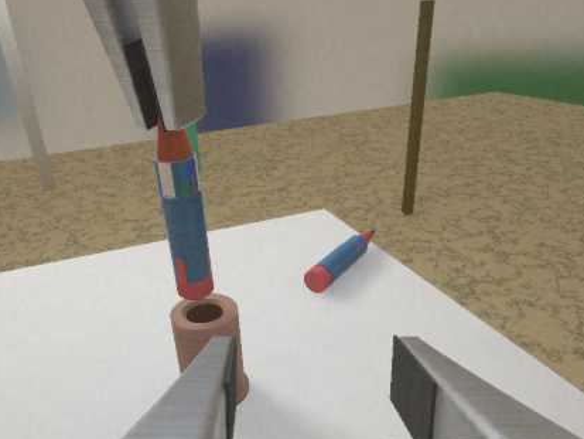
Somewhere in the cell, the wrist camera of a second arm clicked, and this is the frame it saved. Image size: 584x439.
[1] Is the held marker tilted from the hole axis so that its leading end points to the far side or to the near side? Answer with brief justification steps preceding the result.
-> Leading end at [196, 291]
50 mm back along its center line: [180, 187]
If it were straight, that would be at [181, 186]
The difference has a component of 1.5 px to the near side
At about 0.76 px/mm, that's 1.5 / 0.76 = 2.0 mm
Its top leans asin(2.0 / 50) = 2° that way, so its leading end points to the far side
So: Far side

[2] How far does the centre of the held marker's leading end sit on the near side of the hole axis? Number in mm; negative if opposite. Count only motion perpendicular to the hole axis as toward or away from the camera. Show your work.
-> Leading end at [196, 291], hole at [204, 310]
Gap along the axis ≈ 8.2 mm
Pushed straight in, it lands at [198, 306]
Its miss has a component of 4.8 px to the far side
Scale that way ≈ 1.14 px/mm
Offset = 4.8 / 1.14 = 4.2 mm
So: -4.2

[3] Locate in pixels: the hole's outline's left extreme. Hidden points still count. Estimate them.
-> [185, 313]

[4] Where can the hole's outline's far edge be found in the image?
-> [202, 300]

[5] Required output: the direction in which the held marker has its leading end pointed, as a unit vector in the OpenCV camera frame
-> [0.07, 0.85, 0.52]

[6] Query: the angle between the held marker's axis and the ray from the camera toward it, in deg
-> 58
